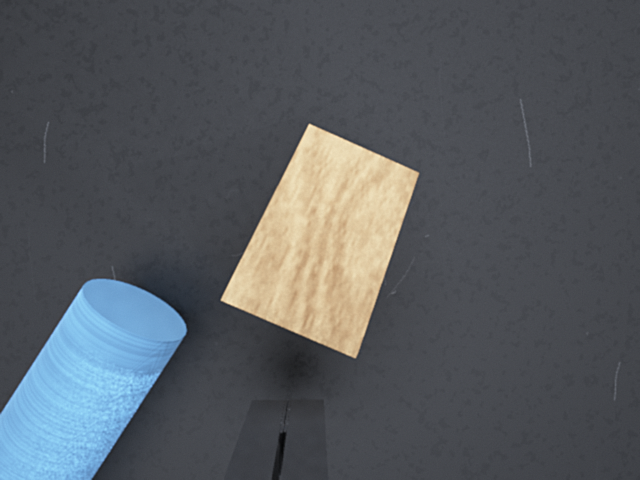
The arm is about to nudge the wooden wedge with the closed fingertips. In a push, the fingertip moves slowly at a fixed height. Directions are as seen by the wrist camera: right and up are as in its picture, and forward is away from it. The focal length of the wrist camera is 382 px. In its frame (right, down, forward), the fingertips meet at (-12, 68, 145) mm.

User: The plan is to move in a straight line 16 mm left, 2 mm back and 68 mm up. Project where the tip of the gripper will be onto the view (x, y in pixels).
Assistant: (243, 238)

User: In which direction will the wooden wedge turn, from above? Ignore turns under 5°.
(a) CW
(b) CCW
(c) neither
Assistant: a

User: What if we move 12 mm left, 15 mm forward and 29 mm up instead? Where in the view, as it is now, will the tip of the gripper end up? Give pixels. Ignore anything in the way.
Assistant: (263, 331)

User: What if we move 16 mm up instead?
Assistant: (288, 375)
